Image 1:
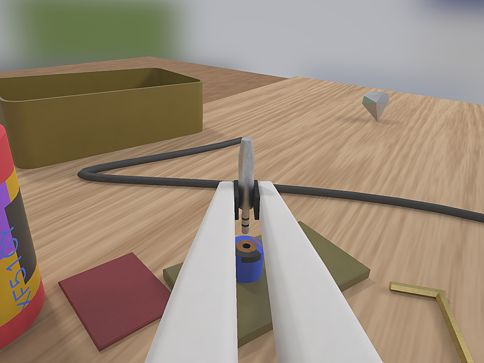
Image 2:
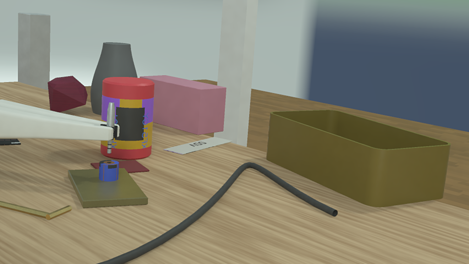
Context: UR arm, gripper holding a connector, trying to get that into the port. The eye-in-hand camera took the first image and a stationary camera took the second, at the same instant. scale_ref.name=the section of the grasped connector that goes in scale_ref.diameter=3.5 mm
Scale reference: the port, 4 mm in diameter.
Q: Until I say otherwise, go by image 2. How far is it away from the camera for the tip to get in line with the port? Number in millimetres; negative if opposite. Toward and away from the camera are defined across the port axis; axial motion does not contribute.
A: -1.3

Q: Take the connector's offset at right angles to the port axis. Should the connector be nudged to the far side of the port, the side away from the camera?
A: No

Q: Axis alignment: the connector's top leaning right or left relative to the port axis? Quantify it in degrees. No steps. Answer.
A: Right, 0.9 degrees

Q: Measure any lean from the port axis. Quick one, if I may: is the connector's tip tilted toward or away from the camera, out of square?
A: Toward

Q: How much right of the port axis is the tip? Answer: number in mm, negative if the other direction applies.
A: -0.3
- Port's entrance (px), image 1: (246, 246)
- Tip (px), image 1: (245, 232)
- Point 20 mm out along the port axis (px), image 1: (249, 209)
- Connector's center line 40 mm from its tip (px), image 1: (246, 151)
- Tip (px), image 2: (109, 153)
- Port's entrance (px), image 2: (109, 162)
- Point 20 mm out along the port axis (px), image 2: (109, 140)
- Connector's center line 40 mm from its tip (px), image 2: (111, 108)
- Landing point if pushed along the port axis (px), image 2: (108, 162)
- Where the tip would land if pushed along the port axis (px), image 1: (244, 246)
